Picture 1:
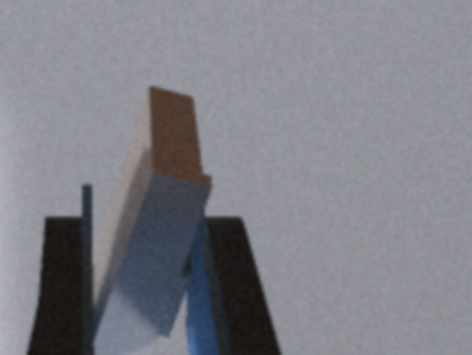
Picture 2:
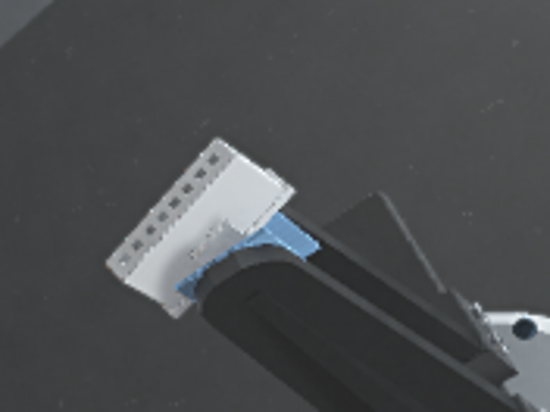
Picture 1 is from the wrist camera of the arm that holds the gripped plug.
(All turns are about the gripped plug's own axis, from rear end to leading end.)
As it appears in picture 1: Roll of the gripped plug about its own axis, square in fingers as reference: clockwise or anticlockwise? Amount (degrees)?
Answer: Clockwise, 16°

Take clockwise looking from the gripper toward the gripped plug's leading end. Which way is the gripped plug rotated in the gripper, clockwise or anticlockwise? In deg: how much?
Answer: Clockwise, 16°

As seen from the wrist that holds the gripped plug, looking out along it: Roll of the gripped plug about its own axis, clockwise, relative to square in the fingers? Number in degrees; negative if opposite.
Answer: 16
